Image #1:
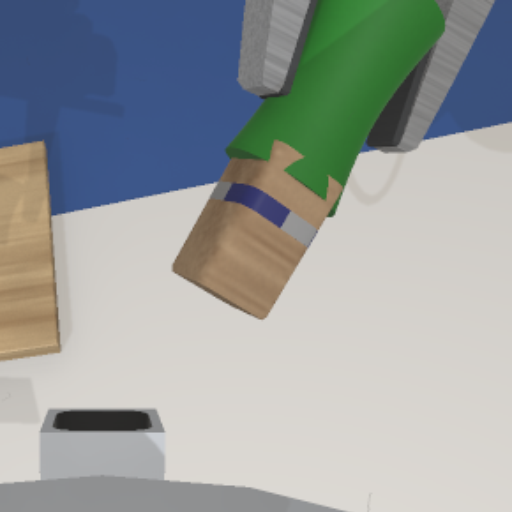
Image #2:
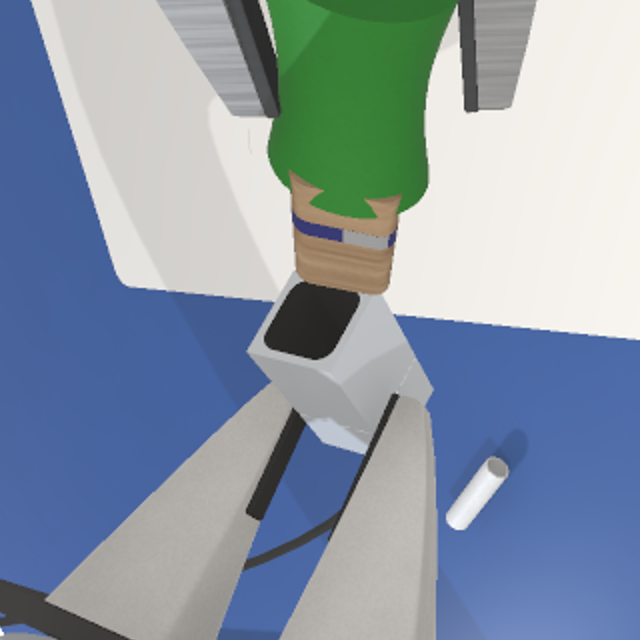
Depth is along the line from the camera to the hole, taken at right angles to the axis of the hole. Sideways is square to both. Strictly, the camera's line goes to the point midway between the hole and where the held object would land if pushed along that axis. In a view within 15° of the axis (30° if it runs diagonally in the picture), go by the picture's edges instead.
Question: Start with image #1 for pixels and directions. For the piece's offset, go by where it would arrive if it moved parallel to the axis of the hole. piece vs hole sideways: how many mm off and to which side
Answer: 17.4 mm, right
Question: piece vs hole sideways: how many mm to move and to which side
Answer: 17.4 mm, left
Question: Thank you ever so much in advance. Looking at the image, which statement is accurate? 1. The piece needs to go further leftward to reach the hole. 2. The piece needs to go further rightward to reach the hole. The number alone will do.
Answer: 1
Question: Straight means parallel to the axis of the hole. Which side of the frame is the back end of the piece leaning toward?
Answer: Right
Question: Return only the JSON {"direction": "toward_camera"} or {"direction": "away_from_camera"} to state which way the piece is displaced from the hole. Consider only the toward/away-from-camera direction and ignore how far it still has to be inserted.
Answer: {"direction": "away_from_camera"}
